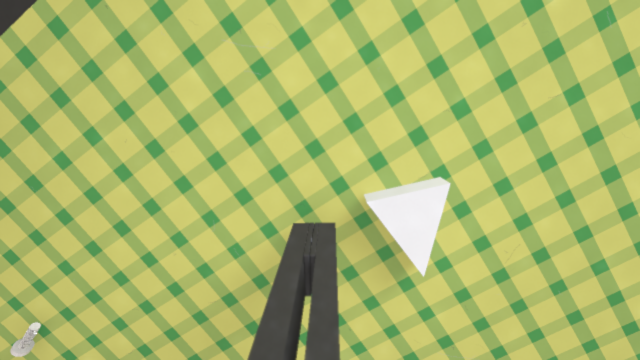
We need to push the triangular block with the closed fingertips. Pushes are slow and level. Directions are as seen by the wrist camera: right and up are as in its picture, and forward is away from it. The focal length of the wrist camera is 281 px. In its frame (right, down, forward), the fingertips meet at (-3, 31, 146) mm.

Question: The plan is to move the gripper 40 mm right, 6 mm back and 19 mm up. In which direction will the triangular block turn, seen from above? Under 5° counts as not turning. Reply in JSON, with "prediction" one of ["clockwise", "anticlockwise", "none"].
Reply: {"prediction": "clockwise"}

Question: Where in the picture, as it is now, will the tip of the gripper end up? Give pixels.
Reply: (395, 203)

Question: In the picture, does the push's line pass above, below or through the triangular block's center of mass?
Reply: Above it
